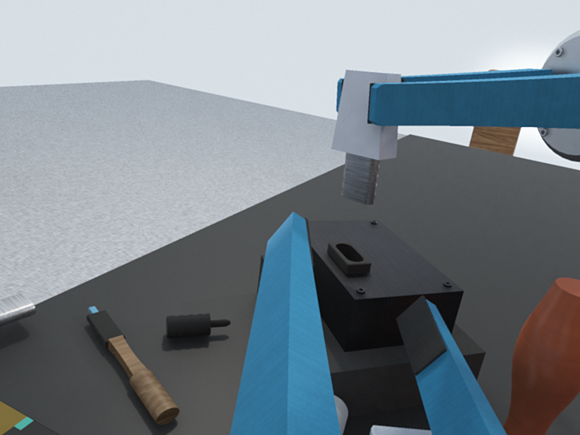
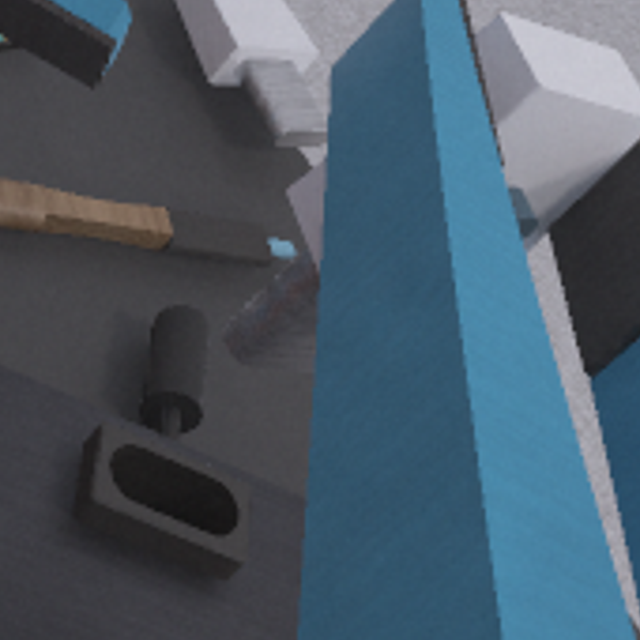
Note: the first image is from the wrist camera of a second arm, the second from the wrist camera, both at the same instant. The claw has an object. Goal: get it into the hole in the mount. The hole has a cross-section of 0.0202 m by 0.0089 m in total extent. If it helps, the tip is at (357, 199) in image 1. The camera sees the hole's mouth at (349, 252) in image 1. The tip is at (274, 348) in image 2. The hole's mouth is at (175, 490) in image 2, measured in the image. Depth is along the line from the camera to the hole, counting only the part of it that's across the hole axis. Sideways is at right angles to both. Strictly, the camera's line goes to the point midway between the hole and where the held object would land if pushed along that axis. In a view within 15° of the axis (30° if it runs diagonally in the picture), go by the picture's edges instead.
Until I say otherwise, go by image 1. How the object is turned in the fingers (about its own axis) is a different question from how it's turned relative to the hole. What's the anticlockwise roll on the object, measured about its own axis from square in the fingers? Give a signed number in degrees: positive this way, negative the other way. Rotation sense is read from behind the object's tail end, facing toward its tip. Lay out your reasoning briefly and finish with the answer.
Across its tip, its midline runs from (343, 195) to (371, 204)
Square in the fingers, that would run from (349, 195) to (365, 205)
So it's rolled about 25° anticlockwise
Answer: 25
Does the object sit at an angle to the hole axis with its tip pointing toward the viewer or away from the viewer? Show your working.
If it were straight, the object would be seen about 72° from end-on
It's seen about 75° from end-on
Its tail end leans 75 - 72 = 3° away from the viewer, so its tip points toward the viewer
Answer: Toward
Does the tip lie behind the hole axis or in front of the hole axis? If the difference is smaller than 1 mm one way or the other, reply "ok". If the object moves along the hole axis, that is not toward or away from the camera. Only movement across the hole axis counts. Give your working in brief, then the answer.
Image 1: tip at (357, 199), hole at (349, 252)
Image 2: tip at (274, 348), hole at (175, 490)
Let g be the gap along the axis, d the offset away from image 1's camera, and s the offset to the right in image 1
s ≈ -0.7 mm
In image 1 it looks 24.5 mm out along the axis: 0.91 g + 0.41 d = 24.5
In image 2 it looks -3.4 mm across the axis (right is positive): 1.0 d + 0.04 s = -3.4
Solving: g = 28.4 mm, d = -3.4 mm
Answer: In front
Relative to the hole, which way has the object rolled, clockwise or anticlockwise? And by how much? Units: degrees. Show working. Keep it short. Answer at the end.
Across its tip, its midline runs from (343, 195) to (371, 204)
Matched to the hole, that would run from (349, 195) to (365, 205)
So it's rolled about 24° anticlockwise
Answer: Anticlockwise, 24°
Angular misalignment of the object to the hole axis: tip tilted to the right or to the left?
Right
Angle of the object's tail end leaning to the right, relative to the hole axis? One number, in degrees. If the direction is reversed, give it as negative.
-3
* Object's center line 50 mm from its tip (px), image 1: (370, 88)
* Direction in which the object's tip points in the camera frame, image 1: [-0.07, 0.95, 0.31]
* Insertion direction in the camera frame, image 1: [-0.12, 0.92, 0.37]
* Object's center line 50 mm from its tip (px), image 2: (539, 105)
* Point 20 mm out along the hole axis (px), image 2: (255, 407)
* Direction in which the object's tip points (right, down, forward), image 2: [-0.61, 0.67, 0.43]
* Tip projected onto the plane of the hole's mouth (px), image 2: (159, 469)
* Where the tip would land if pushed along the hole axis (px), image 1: (347, 254)
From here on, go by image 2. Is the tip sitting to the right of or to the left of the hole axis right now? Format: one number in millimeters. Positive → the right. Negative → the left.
-3.4
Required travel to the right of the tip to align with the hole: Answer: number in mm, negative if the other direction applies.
3.4
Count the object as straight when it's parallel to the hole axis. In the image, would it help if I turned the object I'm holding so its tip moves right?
Yes
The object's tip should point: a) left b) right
b
